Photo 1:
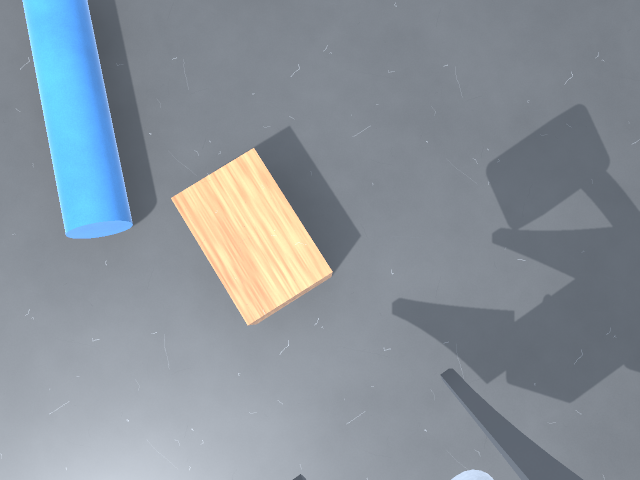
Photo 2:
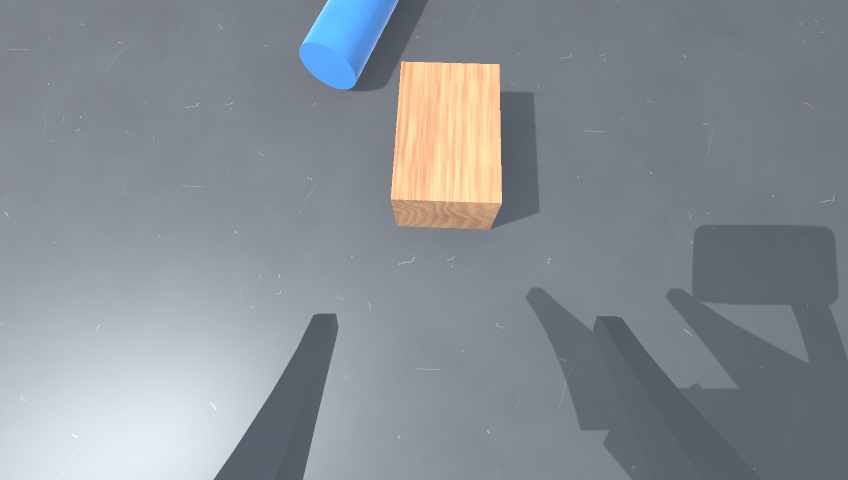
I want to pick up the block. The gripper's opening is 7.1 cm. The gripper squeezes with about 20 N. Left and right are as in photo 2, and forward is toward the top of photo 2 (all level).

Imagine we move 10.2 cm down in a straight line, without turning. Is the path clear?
Yes
